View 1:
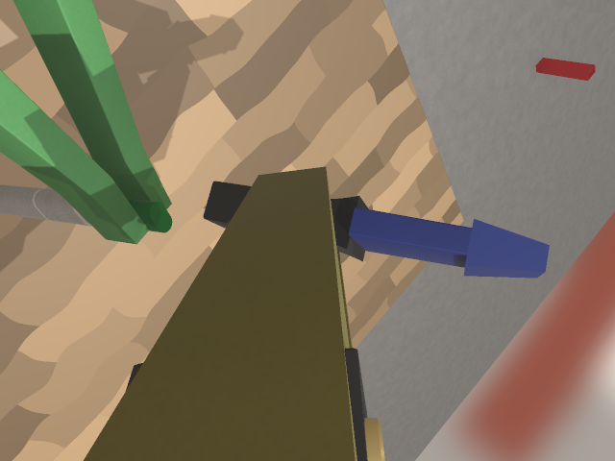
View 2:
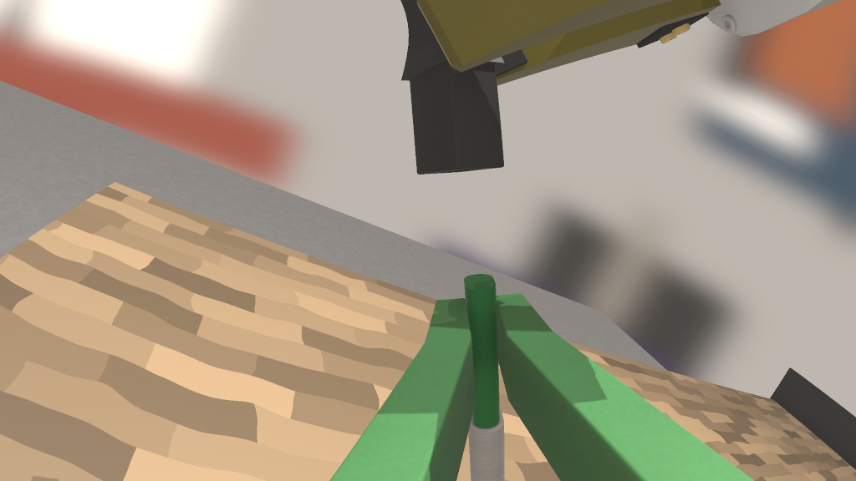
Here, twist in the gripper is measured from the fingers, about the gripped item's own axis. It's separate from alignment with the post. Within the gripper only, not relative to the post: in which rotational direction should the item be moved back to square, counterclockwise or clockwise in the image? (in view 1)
Clockwise
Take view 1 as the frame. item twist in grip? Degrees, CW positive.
-31°
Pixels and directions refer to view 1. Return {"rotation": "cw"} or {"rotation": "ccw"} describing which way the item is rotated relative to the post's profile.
{"rotation": "ccw"}
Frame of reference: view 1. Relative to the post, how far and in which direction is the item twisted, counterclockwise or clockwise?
It's twisted 31° counterclockwise.
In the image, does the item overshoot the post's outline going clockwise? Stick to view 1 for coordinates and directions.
No.
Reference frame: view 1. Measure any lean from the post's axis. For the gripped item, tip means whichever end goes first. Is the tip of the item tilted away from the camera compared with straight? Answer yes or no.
no
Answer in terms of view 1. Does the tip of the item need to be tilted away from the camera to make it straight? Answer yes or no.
yes
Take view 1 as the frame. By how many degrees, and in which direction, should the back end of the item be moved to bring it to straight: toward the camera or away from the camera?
4°, toward the camera
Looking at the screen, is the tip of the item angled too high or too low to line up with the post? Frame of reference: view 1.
Too high
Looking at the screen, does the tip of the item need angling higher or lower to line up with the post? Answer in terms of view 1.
Lower
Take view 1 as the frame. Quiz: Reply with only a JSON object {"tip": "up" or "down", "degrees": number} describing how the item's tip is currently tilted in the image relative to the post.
{"tip": "up", "degrees": 4}
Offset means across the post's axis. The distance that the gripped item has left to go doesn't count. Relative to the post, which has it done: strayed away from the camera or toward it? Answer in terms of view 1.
toward
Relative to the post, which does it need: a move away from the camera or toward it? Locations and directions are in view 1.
away
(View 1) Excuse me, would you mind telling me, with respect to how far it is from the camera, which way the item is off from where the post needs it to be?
Too near the camera
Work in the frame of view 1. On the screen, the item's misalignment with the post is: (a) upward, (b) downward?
(a) upward
